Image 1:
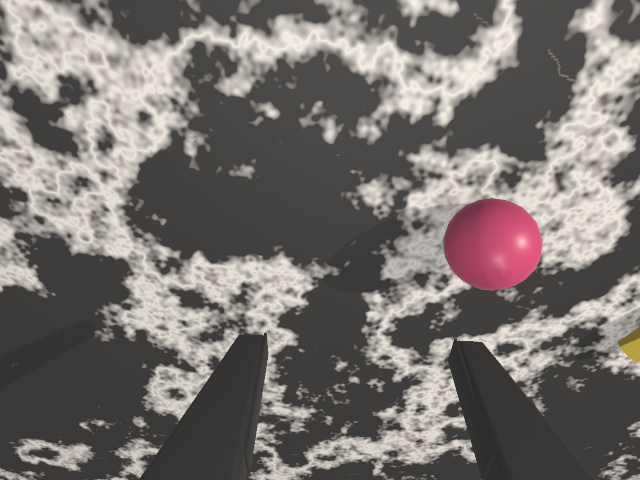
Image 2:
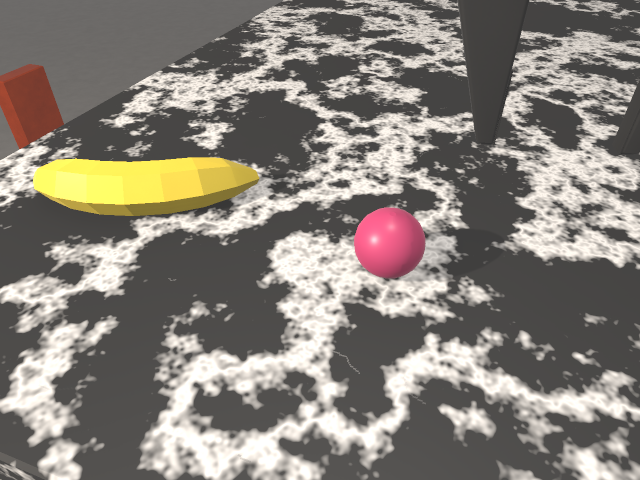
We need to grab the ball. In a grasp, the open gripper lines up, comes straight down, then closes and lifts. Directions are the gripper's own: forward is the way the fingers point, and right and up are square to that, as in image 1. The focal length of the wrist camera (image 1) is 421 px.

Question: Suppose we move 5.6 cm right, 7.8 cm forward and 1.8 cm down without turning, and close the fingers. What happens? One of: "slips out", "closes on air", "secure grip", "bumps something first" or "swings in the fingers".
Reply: secure grip
